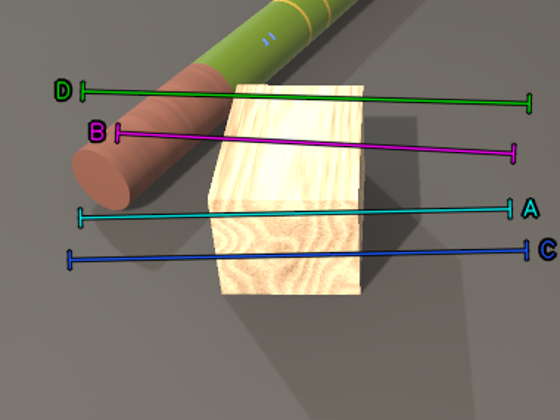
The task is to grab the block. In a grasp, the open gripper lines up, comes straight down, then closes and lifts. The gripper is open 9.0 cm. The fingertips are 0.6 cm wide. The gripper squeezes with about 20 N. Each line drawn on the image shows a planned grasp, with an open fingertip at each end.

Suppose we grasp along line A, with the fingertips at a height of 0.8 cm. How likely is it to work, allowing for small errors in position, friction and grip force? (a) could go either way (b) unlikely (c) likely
c
